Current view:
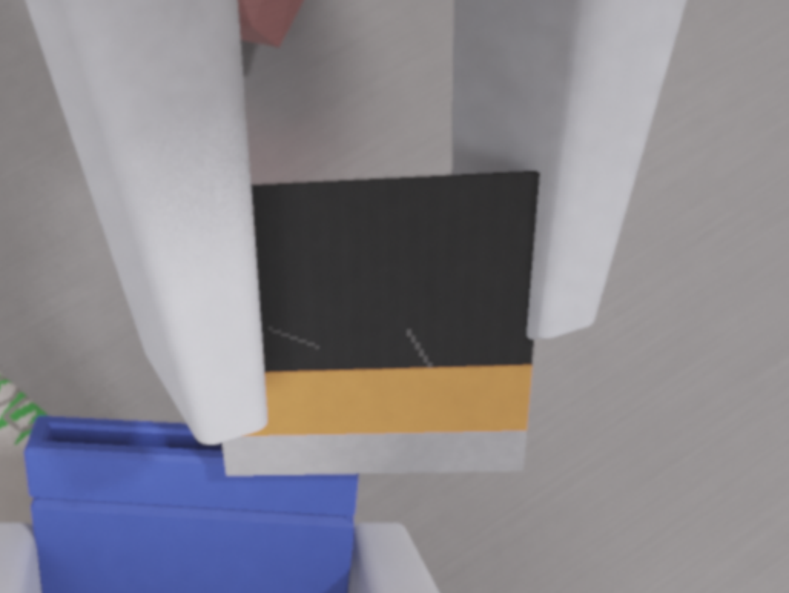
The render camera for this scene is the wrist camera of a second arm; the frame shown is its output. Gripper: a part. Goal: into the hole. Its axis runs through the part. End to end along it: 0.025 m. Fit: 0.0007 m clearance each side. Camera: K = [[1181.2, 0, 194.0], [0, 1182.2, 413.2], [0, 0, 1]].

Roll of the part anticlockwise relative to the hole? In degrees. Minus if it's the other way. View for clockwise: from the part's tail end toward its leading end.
0.2
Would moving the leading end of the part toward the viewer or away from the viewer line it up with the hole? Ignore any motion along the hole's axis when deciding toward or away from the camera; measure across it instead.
away
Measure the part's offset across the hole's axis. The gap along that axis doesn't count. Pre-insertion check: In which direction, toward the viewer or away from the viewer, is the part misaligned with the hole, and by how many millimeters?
Toward the viewer, 4.6 mm
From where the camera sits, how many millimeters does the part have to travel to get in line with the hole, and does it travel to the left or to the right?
14.6 mm, to the left
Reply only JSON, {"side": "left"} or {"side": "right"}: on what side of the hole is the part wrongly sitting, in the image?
{"side": "right"}
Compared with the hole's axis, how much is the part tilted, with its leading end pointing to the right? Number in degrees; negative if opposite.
5.2
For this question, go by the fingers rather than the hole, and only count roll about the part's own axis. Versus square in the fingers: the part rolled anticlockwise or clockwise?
clockwise
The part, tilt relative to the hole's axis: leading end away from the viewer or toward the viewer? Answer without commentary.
away
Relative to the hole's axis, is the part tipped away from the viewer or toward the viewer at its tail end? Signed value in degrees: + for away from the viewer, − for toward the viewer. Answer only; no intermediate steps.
-2.4
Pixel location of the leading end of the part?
[372, 470]
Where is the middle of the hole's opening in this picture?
[192, 439]
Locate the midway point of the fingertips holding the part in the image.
[366, 344]
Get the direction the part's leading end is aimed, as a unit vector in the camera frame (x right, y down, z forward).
[0.11, 0.78, 0.61]
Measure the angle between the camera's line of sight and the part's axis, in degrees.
48.7°
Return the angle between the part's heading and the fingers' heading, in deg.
0.0°
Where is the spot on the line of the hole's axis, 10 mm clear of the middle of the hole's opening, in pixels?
[190, 337]
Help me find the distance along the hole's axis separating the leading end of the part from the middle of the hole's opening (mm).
1.2 mm
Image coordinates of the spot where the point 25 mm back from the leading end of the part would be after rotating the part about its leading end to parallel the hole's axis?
[401, 175]
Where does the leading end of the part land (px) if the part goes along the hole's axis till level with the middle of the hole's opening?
[370, 482]
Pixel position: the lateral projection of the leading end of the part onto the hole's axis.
[192, 428]
